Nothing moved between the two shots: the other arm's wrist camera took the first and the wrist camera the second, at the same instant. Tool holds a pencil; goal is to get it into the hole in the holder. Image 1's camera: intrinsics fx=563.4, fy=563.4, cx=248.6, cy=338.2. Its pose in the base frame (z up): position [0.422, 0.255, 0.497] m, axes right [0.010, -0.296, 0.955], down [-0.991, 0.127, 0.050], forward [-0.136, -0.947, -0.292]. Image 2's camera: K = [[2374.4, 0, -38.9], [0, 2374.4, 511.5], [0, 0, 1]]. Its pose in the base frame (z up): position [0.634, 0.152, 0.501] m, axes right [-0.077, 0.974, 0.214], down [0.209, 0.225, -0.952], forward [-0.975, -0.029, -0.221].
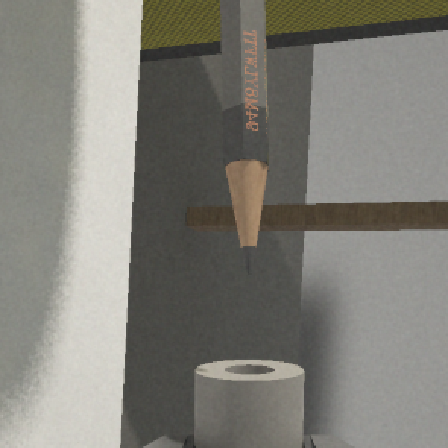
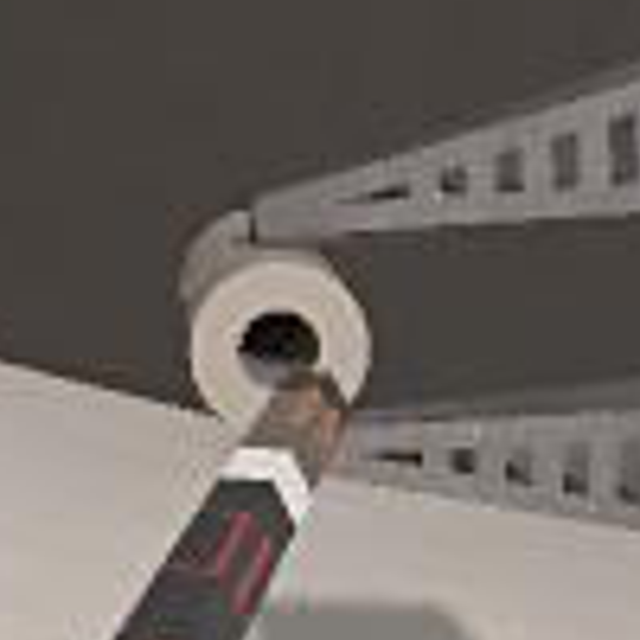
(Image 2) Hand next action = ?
Swing the pencil's rear end 10 degrees right and 2 degrees up in the image, pivoting on its leading end. Shift the pencil 3.7 mm left. Then guide it straight in.
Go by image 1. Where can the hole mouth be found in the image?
(249, 369)
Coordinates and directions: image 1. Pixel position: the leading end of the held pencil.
(249, 273)
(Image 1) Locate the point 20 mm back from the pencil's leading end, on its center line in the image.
(246, 140)
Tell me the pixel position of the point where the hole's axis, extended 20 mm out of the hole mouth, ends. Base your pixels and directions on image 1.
(250, 240)
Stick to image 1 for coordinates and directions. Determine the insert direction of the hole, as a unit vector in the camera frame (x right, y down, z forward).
[-0.01, 0.99, 0.14]
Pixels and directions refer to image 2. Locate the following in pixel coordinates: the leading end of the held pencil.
(329, 373)
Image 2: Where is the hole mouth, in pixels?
(279, 350)
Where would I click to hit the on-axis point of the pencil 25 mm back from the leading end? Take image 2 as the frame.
(294, 433)
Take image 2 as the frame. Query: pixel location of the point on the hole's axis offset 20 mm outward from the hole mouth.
(290, 383)
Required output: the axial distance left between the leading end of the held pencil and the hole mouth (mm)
15.0
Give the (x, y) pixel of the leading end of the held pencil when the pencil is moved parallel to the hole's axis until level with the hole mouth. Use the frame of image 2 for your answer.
(317, 349)
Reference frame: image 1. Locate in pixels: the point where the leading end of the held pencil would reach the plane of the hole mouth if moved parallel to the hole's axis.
(248, 373)
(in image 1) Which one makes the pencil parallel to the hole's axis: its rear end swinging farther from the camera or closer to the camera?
closer
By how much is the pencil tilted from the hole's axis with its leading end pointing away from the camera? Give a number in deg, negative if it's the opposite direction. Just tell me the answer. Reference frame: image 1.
-10
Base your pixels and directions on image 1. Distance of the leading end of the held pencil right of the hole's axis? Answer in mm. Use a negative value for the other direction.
-0.2
